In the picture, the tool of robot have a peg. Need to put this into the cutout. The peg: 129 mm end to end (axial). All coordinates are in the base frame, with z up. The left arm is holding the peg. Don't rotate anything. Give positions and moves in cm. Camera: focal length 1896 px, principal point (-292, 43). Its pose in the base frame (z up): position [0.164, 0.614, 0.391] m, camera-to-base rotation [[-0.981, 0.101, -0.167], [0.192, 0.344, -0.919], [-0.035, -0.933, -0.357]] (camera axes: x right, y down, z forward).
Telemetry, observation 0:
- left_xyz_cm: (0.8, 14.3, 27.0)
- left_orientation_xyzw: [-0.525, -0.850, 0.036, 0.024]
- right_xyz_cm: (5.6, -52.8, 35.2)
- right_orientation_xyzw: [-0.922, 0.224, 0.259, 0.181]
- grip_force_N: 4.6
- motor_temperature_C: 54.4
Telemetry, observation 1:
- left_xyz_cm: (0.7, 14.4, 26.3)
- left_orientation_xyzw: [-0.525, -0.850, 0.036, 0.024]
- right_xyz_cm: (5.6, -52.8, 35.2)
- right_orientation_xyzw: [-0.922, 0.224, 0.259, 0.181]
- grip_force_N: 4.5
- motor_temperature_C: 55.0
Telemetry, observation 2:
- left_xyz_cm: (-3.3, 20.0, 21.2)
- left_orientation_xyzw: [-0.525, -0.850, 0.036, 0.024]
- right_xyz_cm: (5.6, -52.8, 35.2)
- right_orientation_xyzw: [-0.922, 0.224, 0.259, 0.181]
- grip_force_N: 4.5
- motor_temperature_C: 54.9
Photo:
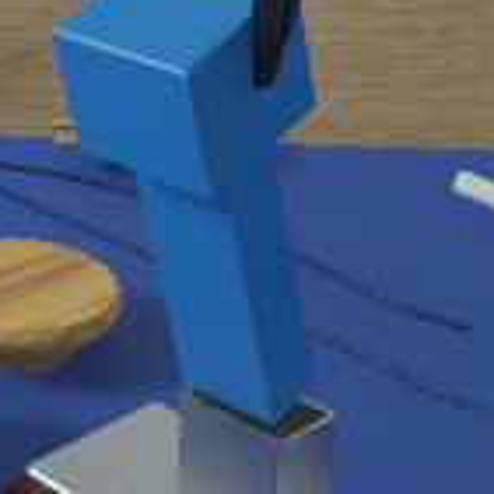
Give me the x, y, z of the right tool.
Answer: (5.6, -52.8, 35.2)

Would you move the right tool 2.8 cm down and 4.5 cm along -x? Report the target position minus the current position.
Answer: (-4.5, 0.0, -2.8)

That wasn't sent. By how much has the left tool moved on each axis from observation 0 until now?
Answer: (-4.1, 5.7, -5.8)
